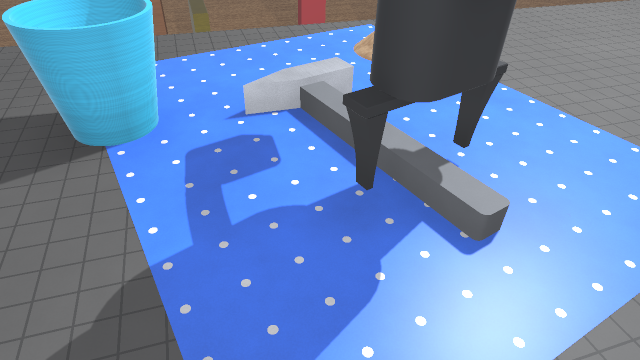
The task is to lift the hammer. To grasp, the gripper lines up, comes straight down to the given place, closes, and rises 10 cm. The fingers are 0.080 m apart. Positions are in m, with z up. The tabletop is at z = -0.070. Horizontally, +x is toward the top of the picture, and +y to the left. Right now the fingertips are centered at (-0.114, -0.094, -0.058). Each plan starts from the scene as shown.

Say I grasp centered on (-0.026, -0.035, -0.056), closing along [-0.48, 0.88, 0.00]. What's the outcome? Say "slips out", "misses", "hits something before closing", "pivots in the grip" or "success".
success

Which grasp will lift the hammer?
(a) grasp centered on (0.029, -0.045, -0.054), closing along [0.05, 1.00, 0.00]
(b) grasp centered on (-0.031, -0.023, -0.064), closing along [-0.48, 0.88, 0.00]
(b)

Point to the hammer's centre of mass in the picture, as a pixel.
(314, 89)
